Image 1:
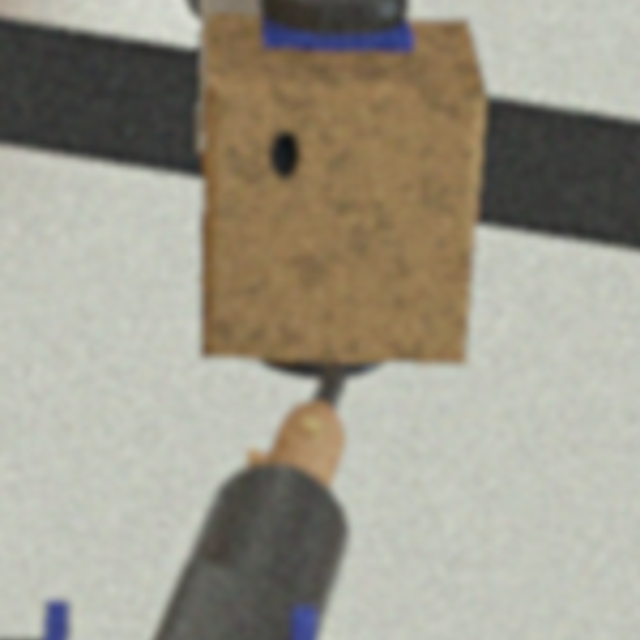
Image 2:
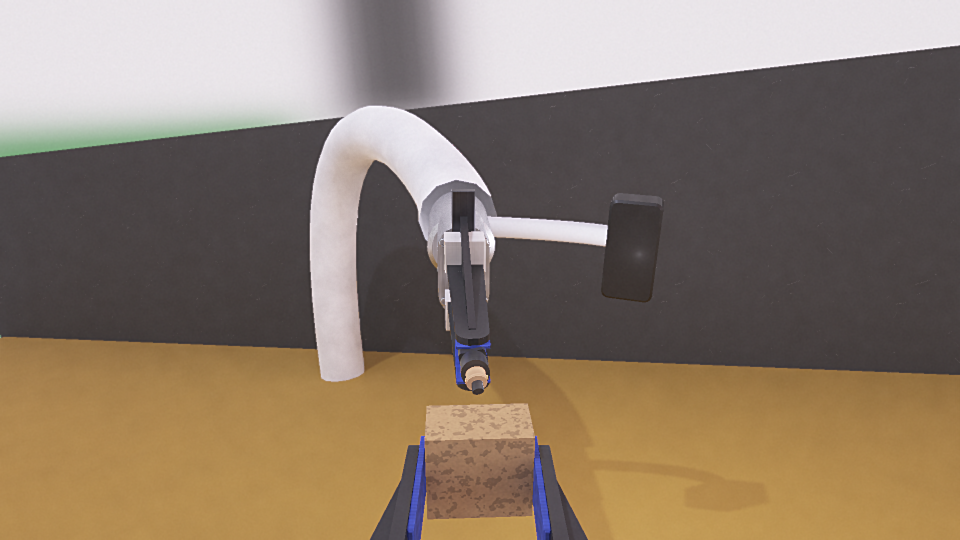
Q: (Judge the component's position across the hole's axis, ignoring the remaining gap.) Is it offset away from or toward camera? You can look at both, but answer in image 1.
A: Away
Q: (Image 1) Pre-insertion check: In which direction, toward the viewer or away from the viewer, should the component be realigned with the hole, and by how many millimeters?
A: Toward the viewer, 6 mm
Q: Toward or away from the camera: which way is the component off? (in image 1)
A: Away from the camera
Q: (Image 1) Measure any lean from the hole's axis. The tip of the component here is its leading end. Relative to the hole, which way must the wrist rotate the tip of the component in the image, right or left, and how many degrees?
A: Left, 13.5 degrees
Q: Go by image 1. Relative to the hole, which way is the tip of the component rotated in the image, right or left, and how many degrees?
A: Right, 13.5 degrees
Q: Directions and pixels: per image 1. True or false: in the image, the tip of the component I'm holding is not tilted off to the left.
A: True
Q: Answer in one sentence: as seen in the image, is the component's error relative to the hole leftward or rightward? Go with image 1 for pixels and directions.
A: Its error is rightward.
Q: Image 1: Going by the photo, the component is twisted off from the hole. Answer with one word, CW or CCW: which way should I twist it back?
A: CCW
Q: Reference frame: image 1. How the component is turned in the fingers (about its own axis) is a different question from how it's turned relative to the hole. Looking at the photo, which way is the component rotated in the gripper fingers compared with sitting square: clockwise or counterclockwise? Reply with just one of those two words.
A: clockwise
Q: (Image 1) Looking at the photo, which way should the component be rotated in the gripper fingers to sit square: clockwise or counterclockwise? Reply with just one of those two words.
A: counterclockwise
